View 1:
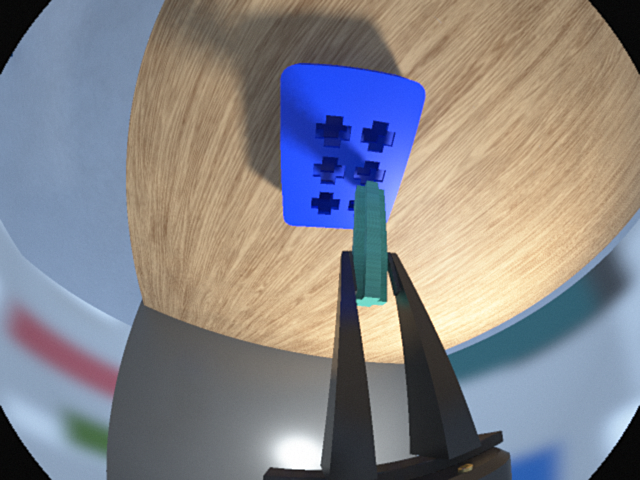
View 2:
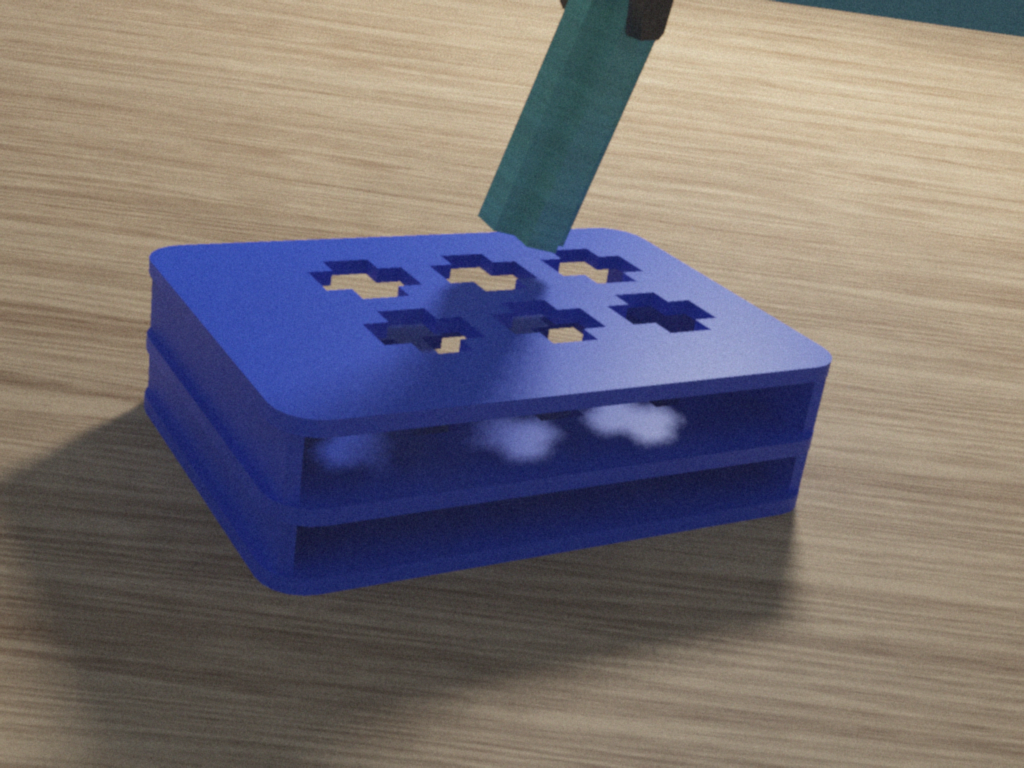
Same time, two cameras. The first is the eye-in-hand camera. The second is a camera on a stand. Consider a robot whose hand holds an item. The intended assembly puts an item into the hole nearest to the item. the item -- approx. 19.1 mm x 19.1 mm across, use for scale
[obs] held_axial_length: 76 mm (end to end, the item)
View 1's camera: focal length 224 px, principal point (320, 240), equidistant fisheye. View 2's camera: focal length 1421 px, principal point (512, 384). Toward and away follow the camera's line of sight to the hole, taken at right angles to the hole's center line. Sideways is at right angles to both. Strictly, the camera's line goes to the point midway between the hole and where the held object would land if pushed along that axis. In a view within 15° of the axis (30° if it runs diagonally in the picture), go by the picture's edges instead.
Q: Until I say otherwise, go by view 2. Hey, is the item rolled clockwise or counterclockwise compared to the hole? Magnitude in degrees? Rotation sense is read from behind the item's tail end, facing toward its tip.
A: 0.0°
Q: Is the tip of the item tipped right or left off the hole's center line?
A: Left
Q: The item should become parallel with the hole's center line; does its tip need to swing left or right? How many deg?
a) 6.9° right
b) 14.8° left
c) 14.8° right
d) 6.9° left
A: c
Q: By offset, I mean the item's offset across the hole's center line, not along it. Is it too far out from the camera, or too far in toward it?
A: Too far out from the camera, 3.9 mm.
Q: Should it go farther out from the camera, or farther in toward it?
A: Farther in toward the camera, 3.9 mm.
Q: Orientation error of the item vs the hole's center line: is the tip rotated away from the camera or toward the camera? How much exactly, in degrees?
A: Toward, 2.2°
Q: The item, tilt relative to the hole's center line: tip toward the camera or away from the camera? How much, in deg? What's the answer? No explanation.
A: Toward, 2.2°
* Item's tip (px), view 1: (369, 191)
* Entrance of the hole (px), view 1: (369, 174)
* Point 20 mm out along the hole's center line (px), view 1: (375, 190)
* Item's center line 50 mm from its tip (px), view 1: (369, 257)
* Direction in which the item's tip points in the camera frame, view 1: [0.12, -0.86, 0.49]
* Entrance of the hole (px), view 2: (483, 271)
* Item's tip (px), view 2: (520, 231)
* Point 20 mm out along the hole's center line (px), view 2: (495, 184)
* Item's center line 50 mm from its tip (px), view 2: (613, 18)
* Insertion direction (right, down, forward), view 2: [-0.14, 0.91, 0.40]
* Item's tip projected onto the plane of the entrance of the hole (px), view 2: (514, 270)
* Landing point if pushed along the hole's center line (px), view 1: (367, 183)
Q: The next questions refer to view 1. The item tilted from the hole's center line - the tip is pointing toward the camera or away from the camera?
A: Toward
